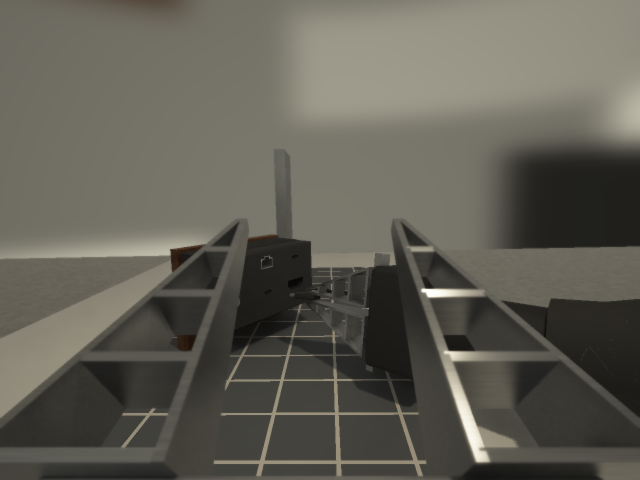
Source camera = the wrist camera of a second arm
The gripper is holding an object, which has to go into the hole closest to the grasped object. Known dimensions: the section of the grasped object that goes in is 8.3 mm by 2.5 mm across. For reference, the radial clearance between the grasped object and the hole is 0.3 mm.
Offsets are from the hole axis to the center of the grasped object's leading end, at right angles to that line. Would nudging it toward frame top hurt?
Yes
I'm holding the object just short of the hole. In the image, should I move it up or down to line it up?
down
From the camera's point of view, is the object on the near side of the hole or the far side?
The far side.
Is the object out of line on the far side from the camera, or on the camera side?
On the far side from the camera, 8.5 mm.
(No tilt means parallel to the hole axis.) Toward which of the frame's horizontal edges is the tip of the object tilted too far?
Toward the bottom edge
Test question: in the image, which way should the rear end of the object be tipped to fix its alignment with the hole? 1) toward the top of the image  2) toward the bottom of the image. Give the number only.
2
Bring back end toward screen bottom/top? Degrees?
Toward screen bottom, 5.1°
